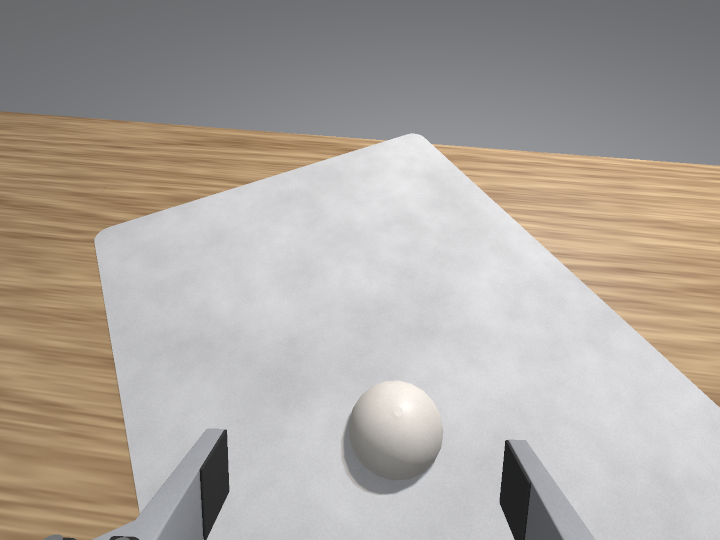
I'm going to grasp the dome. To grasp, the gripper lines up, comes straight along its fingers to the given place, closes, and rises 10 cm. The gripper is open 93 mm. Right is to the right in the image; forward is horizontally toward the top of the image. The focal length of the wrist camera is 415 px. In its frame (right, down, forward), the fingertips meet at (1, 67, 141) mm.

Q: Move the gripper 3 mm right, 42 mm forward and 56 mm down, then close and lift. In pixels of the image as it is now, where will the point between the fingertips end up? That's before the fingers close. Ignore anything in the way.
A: (369, 406)

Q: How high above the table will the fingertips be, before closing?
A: 16 mm

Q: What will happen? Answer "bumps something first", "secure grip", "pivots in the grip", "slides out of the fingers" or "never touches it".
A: secure grip
